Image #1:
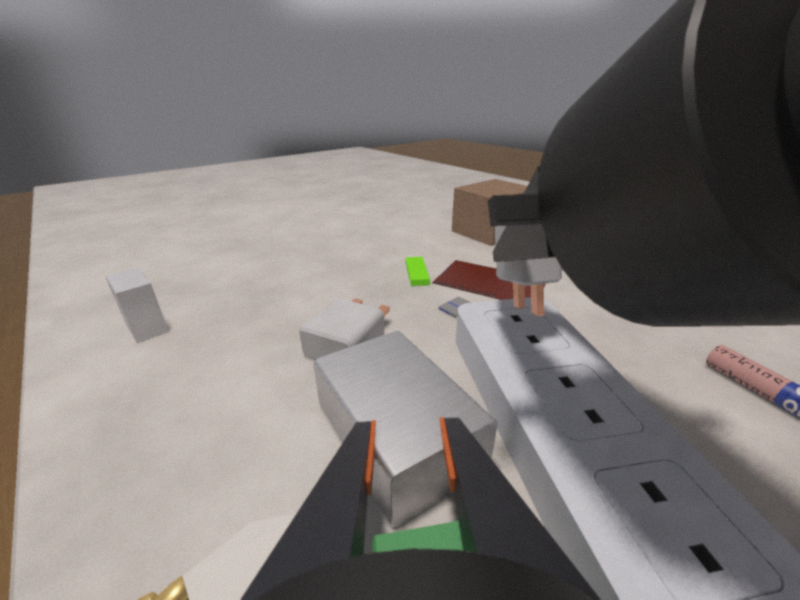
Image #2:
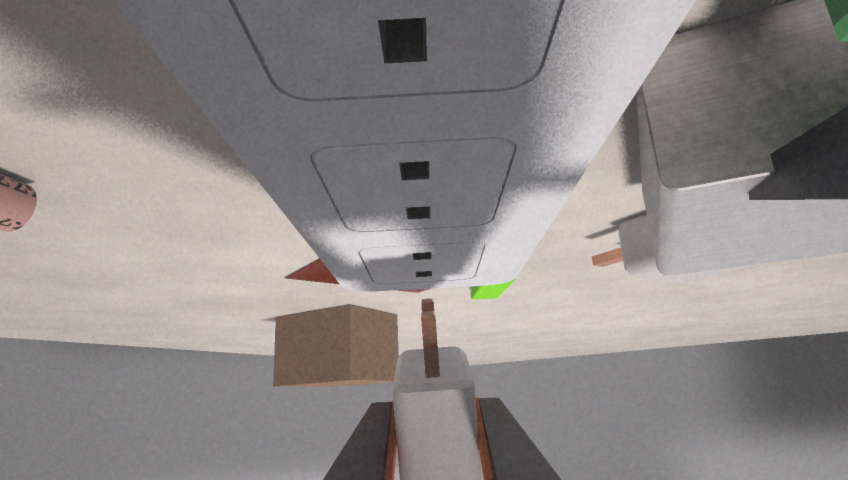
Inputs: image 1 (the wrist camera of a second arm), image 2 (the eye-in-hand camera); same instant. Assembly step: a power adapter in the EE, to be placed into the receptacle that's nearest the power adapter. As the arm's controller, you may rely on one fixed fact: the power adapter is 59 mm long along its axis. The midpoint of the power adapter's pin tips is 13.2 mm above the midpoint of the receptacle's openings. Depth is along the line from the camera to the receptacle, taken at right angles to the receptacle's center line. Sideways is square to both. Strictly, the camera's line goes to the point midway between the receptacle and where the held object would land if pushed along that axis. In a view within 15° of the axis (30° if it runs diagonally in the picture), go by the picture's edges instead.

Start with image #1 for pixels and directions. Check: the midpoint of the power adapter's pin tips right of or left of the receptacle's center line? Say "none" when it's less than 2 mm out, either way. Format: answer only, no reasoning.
none
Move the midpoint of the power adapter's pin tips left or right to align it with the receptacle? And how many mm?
Left, 0.3 mm
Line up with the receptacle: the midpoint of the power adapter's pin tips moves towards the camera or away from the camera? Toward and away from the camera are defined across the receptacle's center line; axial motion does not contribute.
Away
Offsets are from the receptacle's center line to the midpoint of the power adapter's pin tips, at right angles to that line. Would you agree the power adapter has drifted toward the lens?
Yes
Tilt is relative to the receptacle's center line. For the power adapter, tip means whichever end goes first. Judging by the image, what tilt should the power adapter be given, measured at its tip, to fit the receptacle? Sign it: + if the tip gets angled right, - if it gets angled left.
-11°
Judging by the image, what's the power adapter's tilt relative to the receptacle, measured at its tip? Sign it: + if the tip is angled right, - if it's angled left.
11°
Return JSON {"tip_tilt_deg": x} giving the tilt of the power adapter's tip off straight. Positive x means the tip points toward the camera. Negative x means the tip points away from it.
{"tip_tilt_deg": 17}
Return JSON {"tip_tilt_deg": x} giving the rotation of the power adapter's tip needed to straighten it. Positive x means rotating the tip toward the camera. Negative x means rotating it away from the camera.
{"tip_tilt_deg": -17}
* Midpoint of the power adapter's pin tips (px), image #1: [528, 311]
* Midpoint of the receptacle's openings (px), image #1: [524, 328]
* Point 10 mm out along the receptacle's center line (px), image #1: [527, 313]
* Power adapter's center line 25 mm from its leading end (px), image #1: [526, 266]
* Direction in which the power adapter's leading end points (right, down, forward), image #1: [0.08, 0.98, 0.17]
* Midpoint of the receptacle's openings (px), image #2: [423, 265]
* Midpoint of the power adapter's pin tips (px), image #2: [427, 306]
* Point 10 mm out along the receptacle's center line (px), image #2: [424, 297]
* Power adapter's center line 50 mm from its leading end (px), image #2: [439, 466]
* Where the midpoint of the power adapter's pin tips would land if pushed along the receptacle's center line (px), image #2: [425, 264]
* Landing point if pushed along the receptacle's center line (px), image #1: [524, 330]
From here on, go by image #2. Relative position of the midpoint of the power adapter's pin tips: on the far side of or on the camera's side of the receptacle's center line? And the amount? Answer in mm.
Camera's side, 1.9 mm
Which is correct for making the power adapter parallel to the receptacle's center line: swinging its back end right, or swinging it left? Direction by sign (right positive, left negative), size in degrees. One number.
-1
